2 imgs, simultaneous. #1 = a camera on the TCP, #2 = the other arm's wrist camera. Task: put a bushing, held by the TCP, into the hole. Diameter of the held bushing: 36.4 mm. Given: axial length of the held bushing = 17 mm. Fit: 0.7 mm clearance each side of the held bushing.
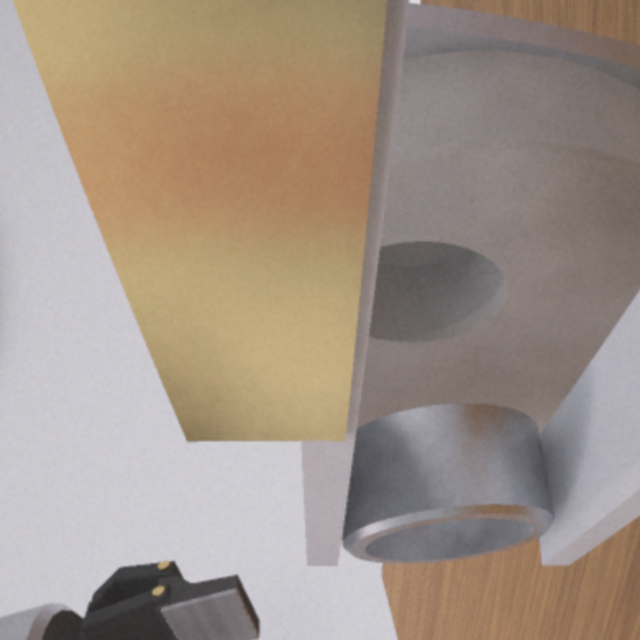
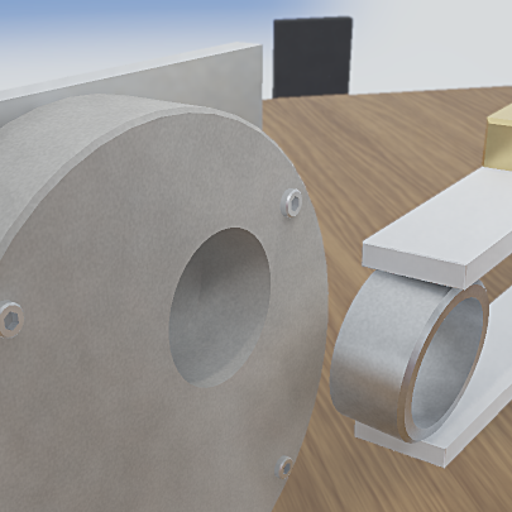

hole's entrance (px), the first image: [416, 297]
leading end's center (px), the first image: [436, 446]
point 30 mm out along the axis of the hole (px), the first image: [425, 428]
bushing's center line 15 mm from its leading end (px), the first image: [447, 529]
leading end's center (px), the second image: [377, 337]
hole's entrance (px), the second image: [222, 309]
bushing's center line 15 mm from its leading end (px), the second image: [438, 361]
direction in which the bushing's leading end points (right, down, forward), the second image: [-0.76, -0.40, 0.50]
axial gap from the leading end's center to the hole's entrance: 36.8 mm
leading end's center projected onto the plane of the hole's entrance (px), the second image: [243, 299]
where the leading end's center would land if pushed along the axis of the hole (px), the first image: [423, 275]
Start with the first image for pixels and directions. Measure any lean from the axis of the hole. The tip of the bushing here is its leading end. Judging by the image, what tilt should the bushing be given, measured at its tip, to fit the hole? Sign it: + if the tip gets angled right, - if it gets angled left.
4.3°
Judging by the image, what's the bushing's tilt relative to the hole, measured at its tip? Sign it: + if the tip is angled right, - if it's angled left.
-4.3°
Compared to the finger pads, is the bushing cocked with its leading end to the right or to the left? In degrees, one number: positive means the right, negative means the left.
-4.4
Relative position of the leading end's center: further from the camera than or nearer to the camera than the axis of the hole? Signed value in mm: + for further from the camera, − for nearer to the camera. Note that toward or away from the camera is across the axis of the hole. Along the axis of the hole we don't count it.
-7.7
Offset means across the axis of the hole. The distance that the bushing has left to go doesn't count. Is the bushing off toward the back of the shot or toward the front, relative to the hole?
Toward the front
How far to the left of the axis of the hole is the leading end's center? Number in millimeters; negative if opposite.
-1.8
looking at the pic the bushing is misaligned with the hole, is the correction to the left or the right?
to the left
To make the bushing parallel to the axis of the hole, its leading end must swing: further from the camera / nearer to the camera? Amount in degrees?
further, 1.3°
